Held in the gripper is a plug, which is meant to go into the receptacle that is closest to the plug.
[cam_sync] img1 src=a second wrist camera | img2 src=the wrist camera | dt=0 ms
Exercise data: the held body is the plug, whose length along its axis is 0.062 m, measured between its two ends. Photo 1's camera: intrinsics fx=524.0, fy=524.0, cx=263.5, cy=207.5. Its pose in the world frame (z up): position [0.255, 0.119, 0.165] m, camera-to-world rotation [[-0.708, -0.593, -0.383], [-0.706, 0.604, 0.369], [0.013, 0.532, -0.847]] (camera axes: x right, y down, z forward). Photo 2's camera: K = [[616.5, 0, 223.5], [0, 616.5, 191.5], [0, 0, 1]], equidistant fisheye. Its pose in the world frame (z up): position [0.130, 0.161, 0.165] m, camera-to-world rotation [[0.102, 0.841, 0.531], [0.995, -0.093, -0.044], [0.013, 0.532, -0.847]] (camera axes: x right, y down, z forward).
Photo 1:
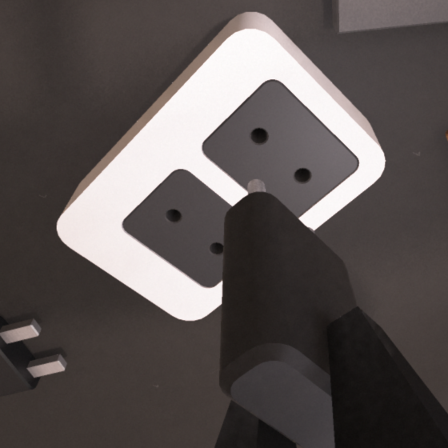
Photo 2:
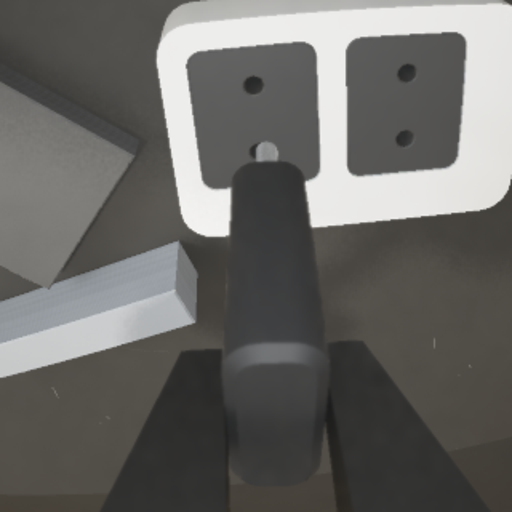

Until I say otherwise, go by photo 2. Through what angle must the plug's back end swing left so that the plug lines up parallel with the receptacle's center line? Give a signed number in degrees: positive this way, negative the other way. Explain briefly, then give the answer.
Tip at [267, 189]
50 mm back along its center line: [274, 367]
If it were straight, that would be at [290, 366]
The difference has a component of 16.3 px left
At about 6.7 px/mm, that's 16.3 / 6.7 = 2.4 mm
Its back end leans asin(2.4 / 50) = 3° that way, so its tip points right
Answer: -3
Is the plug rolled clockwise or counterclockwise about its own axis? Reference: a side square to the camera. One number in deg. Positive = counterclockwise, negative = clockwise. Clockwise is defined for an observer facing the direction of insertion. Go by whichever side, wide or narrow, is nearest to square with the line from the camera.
-1
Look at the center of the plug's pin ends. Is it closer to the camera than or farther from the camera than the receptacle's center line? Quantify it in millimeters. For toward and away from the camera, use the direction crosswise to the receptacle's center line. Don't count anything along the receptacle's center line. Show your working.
Photo 2: tip at [267, 189], receptacle at [256, 120]
Photo 1: tip at [281, 210], receptacle at [281, 156]
Let g be the gap along the axis, d the offset away from photo 2's camera, and s the offset to the right in photo 2
s ≈ 0.2 mm
In photo 2 it looks 14.9 mm out along the axis: 0.43 g + 0.9 d = 14.9
In photo 1 it looks 13.4 mm out along the axis: 0.45 g - 0.66 d + 0.6 s = 13.4
Solving: g = 31.6 mm, d = 1.4 mm
Answer: Farther, 1.4 mm
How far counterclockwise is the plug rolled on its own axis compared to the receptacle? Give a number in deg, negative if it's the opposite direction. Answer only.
-3
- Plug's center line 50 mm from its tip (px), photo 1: [304, 359]
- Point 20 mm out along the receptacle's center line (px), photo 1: [284, 189]
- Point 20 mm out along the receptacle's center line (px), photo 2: [262, 157]
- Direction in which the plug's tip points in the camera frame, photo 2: [0.04, -0.53, 0.84]
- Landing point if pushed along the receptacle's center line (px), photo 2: [258, 124]
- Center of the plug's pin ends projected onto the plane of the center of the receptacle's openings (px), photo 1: [277, 154]
